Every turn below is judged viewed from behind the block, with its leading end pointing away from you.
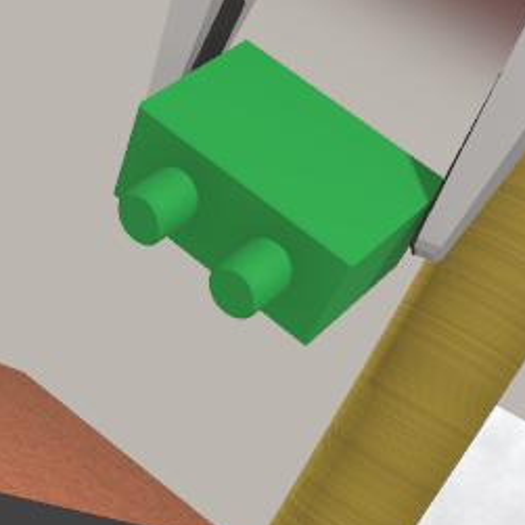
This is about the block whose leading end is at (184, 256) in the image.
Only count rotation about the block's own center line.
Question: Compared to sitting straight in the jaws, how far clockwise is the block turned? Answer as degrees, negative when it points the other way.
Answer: -10.5

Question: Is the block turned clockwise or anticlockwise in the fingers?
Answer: anticlockwise
